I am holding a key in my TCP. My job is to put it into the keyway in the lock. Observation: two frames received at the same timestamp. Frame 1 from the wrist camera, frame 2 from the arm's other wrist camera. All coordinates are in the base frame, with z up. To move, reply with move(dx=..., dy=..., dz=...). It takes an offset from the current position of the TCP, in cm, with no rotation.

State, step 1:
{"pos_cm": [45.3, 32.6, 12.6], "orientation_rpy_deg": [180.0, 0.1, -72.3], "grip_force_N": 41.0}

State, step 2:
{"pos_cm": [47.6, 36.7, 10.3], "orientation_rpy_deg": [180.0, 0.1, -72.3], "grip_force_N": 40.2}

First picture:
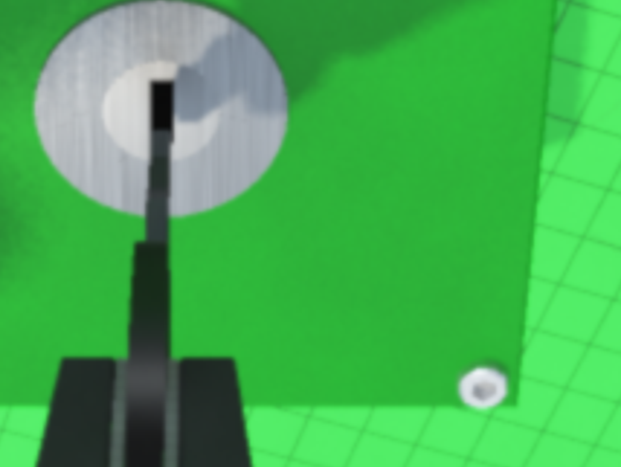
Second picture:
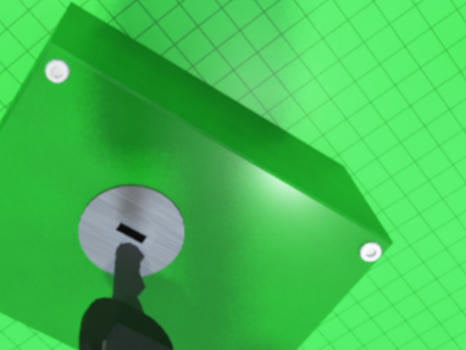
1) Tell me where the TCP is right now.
[47.6, 36.7, 10.3]
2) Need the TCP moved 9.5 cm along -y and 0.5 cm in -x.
move(dx=-0.5, dy=-9.5, dz=0.0)
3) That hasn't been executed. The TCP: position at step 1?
[45.3, 32.6, 12.6]
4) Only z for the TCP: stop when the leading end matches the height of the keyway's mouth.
move(dx=0.0, dy=0.0, dz=-0.7)
